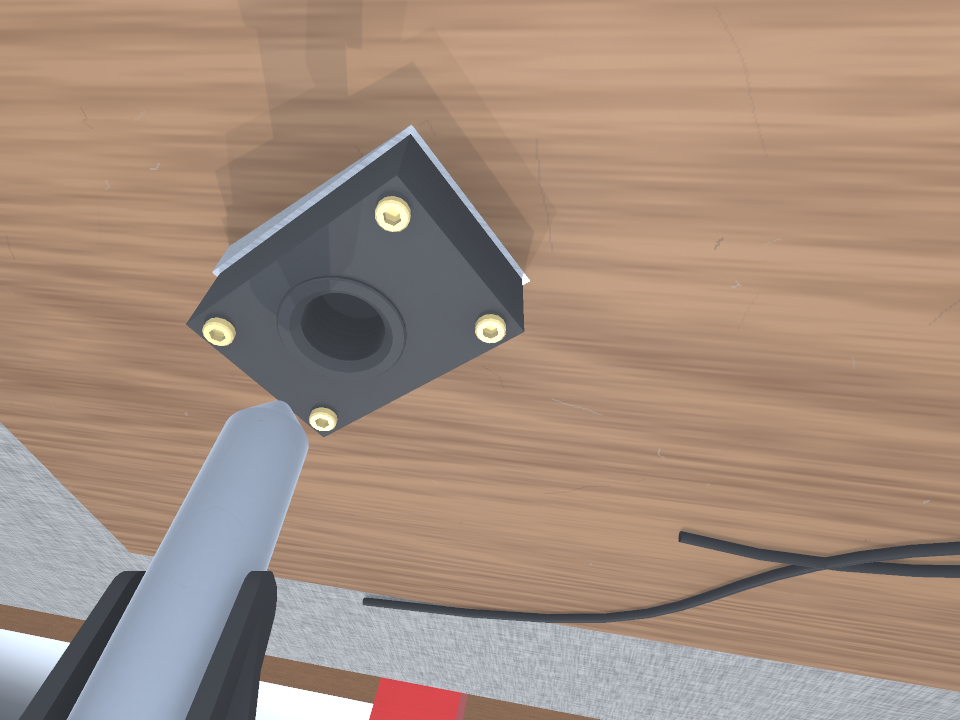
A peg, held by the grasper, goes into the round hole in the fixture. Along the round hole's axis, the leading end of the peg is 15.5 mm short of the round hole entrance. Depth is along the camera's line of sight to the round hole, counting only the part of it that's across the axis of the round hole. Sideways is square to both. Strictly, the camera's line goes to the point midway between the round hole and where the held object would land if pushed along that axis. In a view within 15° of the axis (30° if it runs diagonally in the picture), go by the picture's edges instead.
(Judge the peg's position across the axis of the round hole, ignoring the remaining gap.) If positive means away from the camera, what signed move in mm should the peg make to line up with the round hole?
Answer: -13.1 mm

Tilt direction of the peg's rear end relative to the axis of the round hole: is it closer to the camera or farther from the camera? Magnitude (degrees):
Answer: 6 degrees closer

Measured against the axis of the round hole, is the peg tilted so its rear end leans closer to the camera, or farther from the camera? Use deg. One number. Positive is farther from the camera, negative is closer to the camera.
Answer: -6
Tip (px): (279, 408)
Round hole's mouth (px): (341, 333)
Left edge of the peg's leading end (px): (269, 405)
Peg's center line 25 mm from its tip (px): (243, 493)
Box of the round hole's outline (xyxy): [298, 298, 383, 365]
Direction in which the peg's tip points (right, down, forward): [0.00, -0.56, 0.83]
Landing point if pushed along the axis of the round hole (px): (298, 363)
